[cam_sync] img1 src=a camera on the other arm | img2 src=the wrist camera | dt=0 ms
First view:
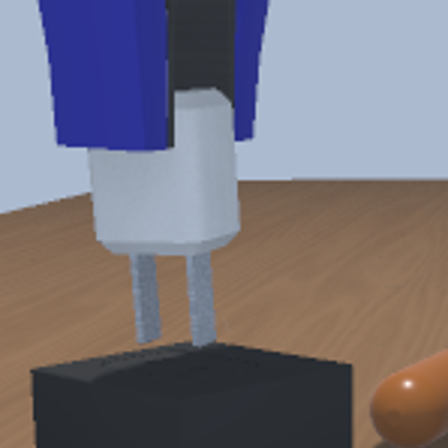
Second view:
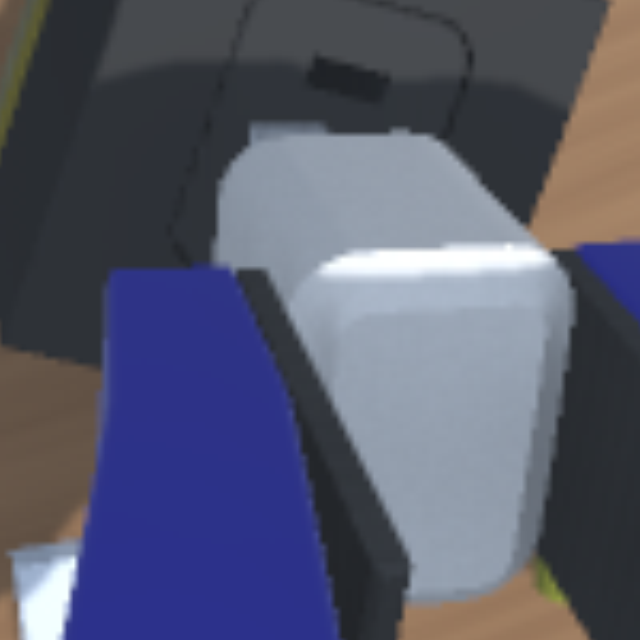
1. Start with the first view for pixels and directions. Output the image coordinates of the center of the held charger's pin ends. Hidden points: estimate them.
(176, 342)
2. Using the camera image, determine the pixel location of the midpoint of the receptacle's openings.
(179, 364)
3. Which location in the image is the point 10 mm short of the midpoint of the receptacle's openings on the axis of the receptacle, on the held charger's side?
(178, 314)
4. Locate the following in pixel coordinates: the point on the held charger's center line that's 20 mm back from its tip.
(168, 239)
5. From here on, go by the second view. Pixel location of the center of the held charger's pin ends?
(279, 202)
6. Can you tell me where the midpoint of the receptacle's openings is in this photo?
(324, 146)
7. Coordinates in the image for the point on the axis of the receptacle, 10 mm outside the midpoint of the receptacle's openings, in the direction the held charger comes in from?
(356, 184)
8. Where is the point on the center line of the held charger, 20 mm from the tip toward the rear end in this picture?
(331, 290)
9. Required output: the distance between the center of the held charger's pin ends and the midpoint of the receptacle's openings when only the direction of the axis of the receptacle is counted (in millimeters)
5
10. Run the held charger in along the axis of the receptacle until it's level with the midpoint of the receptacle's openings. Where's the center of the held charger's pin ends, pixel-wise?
(264, 181)
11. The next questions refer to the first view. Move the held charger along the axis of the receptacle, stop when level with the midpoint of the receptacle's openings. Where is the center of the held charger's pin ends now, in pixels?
(177, 370)
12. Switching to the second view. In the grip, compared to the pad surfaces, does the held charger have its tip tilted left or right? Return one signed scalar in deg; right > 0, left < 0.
2.3
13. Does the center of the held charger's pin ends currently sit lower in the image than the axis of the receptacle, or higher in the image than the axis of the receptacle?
Lower
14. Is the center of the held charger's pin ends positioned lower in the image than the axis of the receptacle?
Yes
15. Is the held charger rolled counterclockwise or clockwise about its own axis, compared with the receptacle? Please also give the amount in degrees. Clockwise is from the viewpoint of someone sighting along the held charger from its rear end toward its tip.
16.4 degrees counterclockwise
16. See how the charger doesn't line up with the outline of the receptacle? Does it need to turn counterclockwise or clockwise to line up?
clockwise
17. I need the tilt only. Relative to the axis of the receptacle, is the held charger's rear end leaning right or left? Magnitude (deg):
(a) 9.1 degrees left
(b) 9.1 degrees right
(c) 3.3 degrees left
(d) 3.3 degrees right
c
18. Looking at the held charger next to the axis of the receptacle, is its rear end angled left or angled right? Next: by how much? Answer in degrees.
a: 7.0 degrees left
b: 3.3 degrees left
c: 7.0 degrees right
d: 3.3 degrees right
b
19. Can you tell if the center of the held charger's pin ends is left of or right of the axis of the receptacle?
Left
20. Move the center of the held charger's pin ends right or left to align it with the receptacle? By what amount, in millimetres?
5 mm right
